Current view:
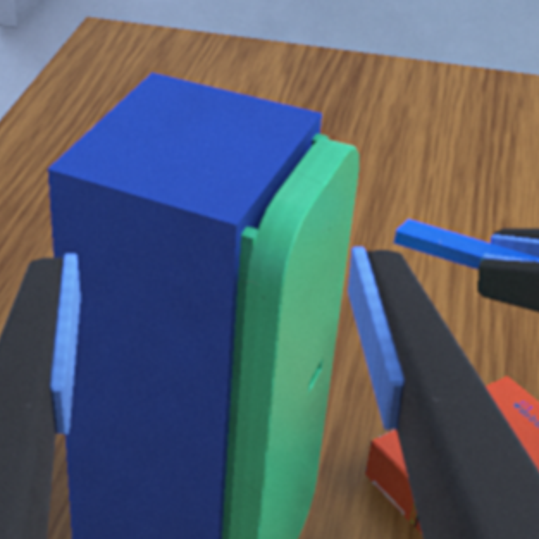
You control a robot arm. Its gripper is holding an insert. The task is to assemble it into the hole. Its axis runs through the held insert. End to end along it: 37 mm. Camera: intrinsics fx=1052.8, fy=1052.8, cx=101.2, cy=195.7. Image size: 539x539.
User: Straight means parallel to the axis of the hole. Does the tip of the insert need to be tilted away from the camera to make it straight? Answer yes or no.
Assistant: no
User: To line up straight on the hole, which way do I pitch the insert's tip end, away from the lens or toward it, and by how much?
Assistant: Toward the lens, 5°
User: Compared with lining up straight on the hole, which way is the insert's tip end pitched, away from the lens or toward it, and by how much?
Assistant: Away from the lens, 5°
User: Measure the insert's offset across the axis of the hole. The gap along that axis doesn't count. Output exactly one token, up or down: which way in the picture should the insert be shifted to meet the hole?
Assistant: down
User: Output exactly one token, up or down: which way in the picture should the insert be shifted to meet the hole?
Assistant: down
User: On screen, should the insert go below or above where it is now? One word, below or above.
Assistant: below
